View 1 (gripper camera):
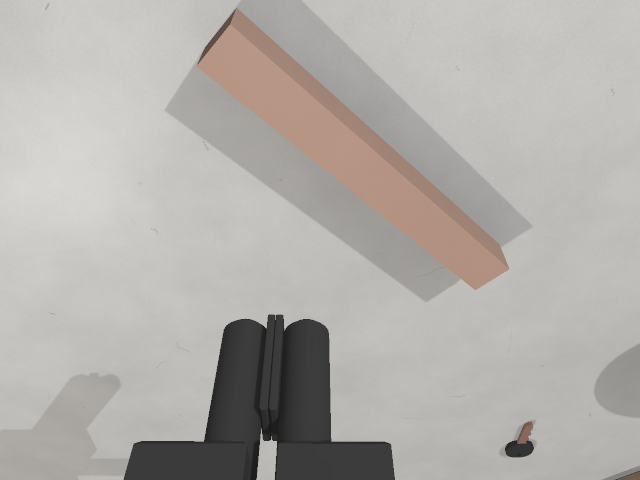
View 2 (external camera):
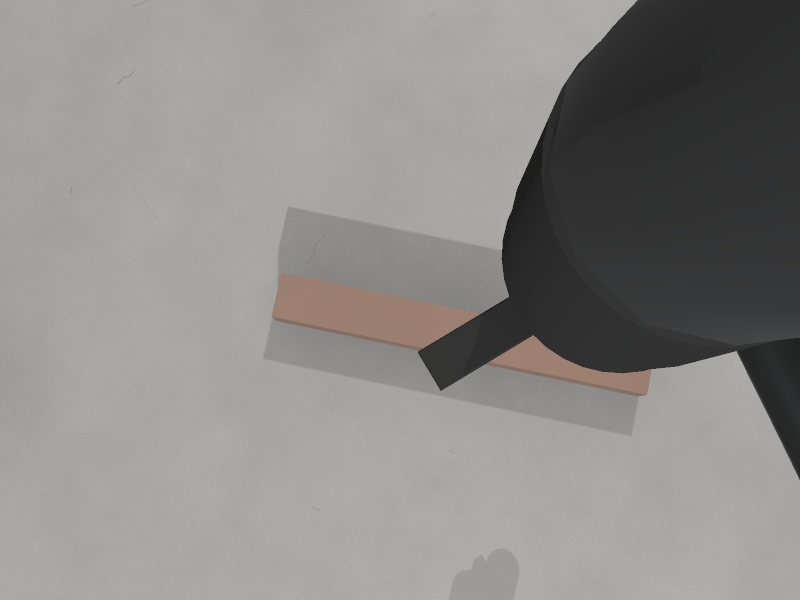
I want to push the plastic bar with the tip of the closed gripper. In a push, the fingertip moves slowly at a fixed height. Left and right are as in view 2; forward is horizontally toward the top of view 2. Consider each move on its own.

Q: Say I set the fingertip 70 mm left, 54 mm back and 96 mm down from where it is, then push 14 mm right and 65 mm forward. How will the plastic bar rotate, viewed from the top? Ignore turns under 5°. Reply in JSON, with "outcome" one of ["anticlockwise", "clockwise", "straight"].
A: {"outcome": "clockwise"}

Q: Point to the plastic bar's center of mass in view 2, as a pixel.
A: (461, 335)

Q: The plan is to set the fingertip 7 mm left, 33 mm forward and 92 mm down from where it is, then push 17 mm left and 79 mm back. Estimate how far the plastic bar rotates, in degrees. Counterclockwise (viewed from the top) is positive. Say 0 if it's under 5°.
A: -38

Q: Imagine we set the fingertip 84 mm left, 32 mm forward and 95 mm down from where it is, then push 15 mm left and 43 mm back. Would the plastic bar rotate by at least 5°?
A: Yes.

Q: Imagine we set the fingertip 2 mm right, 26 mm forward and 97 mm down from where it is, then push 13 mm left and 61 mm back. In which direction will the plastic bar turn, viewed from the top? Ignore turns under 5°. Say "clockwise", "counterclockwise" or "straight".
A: clockwise

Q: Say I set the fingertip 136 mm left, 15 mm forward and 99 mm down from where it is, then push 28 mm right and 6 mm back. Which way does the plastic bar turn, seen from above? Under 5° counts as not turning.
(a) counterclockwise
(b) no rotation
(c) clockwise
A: b

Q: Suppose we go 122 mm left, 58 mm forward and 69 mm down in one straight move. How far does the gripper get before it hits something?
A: All the way

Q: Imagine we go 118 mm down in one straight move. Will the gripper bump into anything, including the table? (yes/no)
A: yes

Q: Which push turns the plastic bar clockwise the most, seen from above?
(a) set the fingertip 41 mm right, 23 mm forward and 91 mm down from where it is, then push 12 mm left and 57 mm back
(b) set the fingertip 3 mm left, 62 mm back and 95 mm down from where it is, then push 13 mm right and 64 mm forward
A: (a)

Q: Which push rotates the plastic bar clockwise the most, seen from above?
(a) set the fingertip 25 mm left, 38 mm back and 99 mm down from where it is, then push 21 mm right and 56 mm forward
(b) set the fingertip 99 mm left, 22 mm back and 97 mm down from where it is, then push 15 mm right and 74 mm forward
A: (b)
